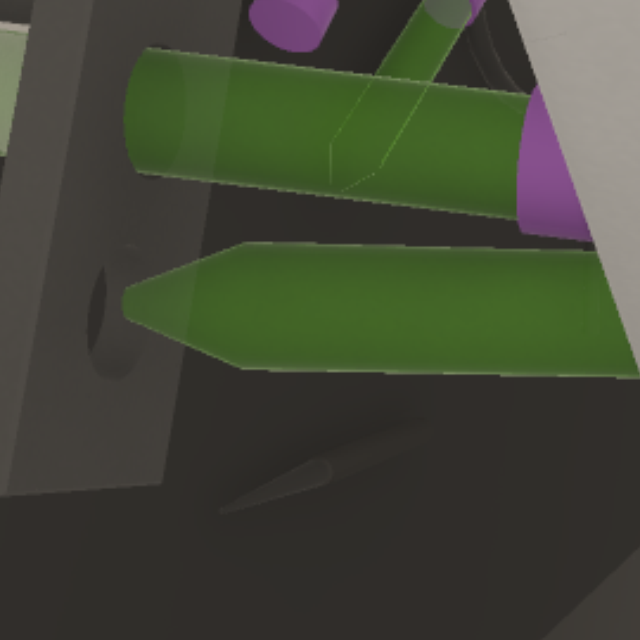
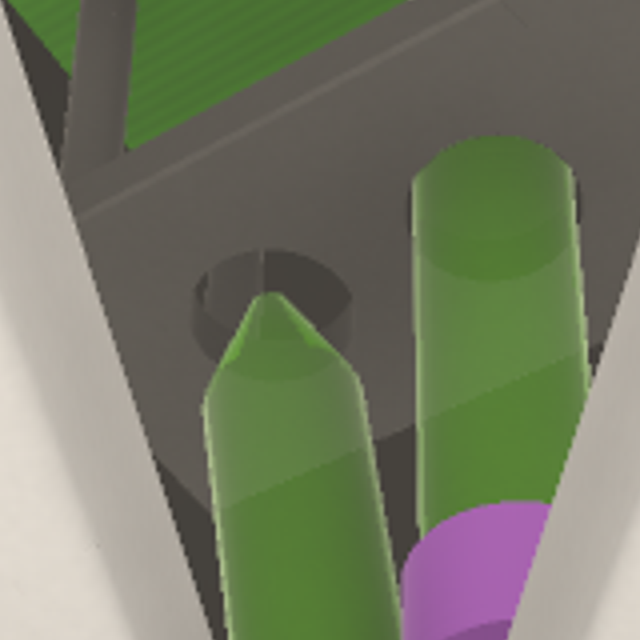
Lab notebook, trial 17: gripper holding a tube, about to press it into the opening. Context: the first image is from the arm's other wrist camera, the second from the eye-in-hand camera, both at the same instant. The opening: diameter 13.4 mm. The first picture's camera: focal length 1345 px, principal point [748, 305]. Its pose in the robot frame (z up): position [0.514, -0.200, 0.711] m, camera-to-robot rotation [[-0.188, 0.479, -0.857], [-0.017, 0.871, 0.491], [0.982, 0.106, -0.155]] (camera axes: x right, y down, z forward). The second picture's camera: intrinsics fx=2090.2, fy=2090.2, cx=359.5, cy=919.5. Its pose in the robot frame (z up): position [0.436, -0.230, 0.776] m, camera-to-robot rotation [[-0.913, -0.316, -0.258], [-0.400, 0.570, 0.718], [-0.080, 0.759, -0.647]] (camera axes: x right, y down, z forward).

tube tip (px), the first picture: [128, 302]
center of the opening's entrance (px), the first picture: [122, 313]
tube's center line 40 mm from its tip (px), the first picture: [551, 312]
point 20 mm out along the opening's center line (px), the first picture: [327, 338]
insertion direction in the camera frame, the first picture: [-0.99, -0.12, 0.00]
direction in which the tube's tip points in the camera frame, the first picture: [-1.00, -0.02, -0.07]
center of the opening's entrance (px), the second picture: [272, 317]
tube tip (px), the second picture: [269, 308]
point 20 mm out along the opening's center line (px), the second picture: [266, 501]
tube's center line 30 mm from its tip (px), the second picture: [310, 593]
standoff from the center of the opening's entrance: 1.3 mm
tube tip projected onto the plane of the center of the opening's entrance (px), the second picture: [270, 297]
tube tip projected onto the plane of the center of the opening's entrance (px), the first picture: [115, 301]
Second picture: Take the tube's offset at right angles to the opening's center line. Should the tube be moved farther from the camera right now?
Yes
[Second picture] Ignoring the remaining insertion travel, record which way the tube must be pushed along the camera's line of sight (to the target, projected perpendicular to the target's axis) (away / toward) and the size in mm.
Away, 2.1 mm
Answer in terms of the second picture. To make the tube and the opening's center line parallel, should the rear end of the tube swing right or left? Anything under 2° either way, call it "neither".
left
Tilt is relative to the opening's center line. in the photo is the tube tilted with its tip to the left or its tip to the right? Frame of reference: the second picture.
left
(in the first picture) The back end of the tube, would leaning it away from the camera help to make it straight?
No
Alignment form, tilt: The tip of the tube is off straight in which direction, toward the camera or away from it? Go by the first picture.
The tip is off straight by 3.6° toward the camera.
